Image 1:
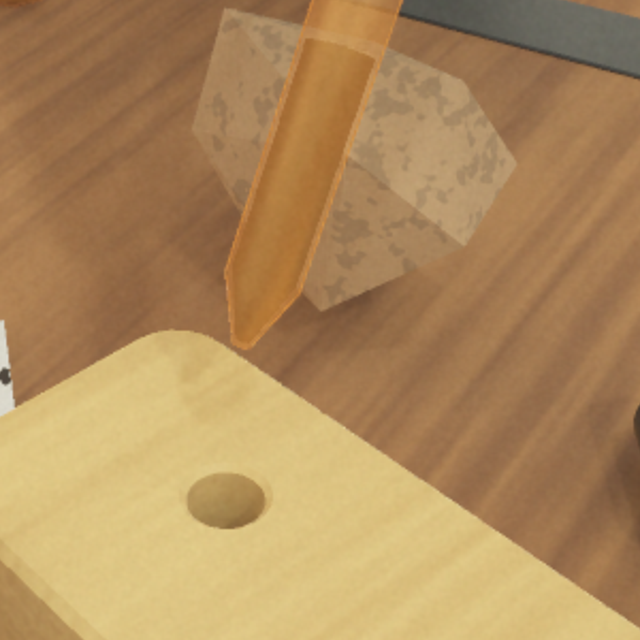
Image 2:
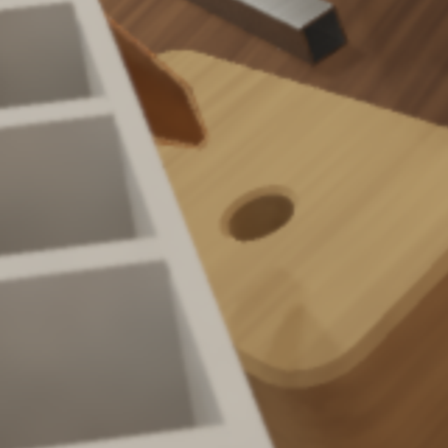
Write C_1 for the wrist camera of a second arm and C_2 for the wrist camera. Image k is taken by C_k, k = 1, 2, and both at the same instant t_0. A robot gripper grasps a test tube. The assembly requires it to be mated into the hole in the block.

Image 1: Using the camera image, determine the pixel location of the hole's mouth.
(225, 495)
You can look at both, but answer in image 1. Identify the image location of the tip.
(241, 345)
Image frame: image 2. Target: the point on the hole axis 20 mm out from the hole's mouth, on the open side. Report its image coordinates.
(213, 100)
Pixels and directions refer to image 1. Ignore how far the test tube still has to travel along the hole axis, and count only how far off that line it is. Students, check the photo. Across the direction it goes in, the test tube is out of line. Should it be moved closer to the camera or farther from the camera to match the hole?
Closer
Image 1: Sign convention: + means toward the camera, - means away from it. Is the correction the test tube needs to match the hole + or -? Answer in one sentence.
The correction is +.
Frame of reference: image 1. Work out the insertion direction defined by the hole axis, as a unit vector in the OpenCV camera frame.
[0.07, 0.74, 0.67]
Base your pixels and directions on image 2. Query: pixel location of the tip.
(202, 141)
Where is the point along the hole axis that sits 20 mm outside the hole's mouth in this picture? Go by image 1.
(226, 376)
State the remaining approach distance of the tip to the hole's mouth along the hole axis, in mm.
19 mm
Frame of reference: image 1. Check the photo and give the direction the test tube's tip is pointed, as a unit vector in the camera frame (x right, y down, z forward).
[-0.25, 0.87, 0.41]
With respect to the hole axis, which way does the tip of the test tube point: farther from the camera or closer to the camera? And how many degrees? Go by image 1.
closer, 19°
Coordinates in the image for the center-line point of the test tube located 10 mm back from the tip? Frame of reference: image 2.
(157, 105)
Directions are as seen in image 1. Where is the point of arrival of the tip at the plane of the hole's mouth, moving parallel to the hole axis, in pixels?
(239, 454)
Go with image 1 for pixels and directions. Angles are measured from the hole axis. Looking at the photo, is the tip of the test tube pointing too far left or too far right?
It's pointing too far left.
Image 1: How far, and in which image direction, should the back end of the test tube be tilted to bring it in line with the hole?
17° to the left
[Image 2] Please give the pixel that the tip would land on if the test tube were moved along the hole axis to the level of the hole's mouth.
(246, 249)
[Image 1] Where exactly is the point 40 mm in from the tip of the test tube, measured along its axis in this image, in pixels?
(349, 21)
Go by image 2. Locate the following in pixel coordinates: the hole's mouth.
(258, 212)
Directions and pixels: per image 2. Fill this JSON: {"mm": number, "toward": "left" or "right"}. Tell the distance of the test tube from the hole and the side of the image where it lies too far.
{"mm": 4, "toward": "left"}
